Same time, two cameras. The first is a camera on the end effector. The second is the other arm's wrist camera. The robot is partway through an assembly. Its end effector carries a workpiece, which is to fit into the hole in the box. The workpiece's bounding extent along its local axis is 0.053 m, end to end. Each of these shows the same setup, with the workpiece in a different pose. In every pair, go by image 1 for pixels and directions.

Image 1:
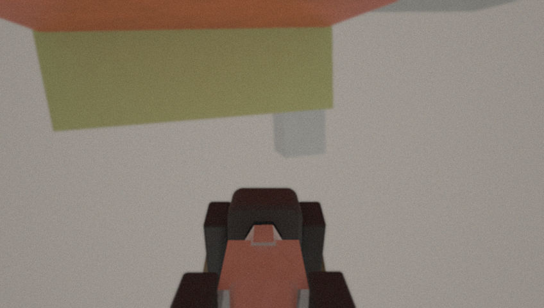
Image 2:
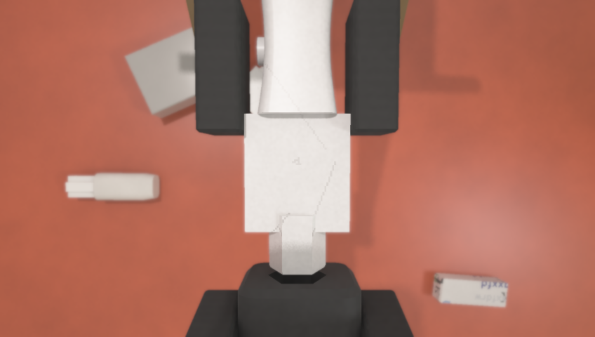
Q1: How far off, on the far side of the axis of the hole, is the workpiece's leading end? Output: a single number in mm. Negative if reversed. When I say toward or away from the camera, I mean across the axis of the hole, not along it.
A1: 0.0
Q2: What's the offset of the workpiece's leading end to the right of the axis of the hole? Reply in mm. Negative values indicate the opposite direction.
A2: 0.0
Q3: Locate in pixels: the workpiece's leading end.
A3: (263, 239)
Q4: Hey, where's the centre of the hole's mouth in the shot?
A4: (263, 236)
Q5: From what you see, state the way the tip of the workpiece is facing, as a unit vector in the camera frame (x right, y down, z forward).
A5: [-0.03, -0.25, 0.97]
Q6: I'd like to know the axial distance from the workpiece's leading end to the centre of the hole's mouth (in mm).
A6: 1.5 mm

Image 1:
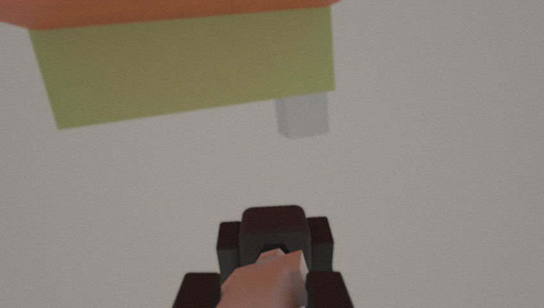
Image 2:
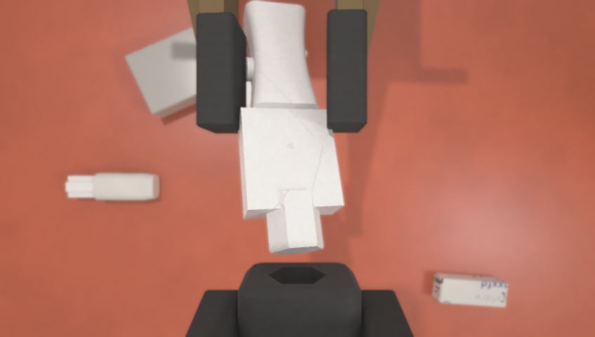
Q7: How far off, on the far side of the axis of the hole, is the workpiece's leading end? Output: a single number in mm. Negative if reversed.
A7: -0.2
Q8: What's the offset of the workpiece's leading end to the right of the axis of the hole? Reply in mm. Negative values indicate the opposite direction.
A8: 0.0
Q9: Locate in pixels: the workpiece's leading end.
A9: (275, 265)
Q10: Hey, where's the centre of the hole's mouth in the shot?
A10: (274, 257)
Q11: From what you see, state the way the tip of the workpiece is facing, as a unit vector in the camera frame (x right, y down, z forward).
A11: [0.10, 0.07, 0.99]
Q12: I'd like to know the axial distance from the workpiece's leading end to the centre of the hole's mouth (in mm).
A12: 4.6 mm
